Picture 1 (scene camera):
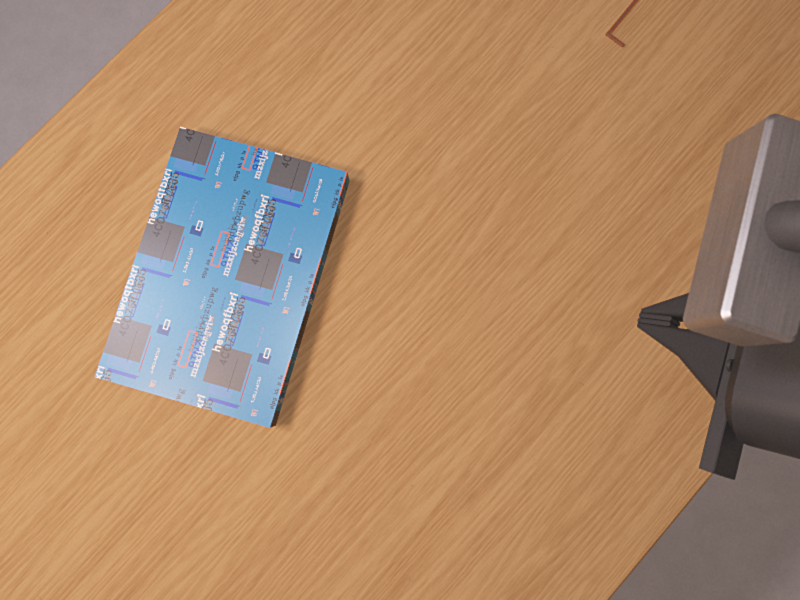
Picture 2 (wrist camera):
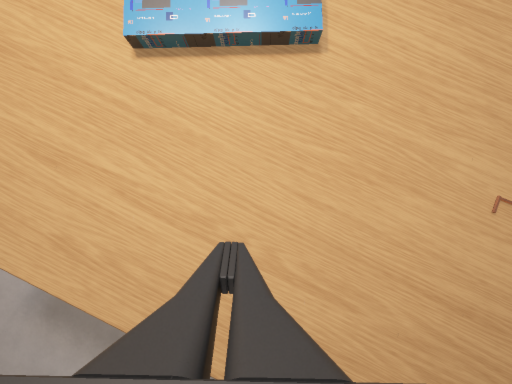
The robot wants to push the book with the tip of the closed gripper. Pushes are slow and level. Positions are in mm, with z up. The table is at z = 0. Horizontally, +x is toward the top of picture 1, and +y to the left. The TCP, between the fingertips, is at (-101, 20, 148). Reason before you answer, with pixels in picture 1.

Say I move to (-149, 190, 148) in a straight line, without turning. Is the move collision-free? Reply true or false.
Path of the gripper's tip: (643, 320) to (278, 425)
Height above the table: 148 mm to 148 mm
Nothing is in the way.
Answer: true
